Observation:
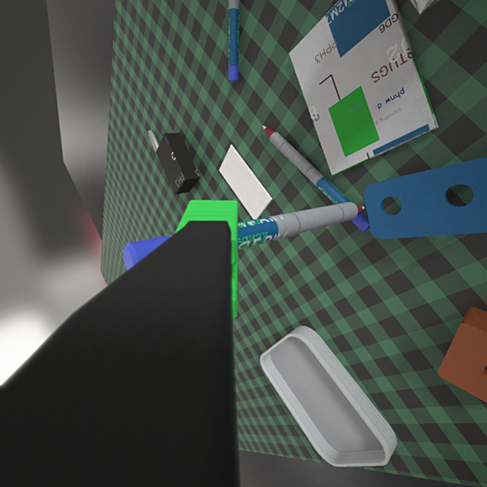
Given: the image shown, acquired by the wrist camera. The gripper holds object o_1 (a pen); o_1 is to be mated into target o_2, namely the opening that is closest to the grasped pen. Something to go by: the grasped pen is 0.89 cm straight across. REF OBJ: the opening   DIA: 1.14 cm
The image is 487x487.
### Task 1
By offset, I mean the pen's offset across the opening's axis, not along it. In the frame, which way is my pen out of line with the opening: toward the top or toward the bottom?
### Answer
top
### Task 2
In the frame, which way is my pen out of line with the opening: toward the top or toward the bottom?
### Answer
top
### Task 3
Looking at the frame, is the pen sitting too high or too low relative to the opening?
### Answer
Too high
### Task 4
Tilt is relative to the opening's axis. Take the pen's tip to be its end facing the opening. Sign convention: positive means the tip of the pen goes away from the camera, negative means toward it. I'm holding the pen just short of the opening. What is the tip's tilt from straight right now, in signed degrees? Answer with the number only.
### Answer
2.0
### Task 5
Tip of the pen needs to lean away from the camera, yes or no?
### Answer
No
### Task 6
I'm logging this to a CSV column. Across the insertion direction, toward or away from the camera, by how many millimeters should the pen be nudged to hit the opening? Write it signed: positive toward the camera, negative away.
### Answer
2.3
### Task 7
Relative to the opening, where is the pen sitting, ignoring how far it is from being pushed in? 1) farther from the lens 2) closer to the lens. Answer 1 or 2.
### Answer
1
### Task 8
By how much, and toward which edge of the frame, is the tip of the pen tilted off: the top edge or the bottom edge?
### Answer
5.2° toward the bottom edge
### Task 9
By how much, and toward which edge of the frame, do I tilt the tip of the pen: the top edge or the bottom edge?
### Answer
5.2° toward the top edge
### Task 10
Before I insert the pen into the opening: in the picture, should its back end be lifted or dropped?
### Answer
Dropped
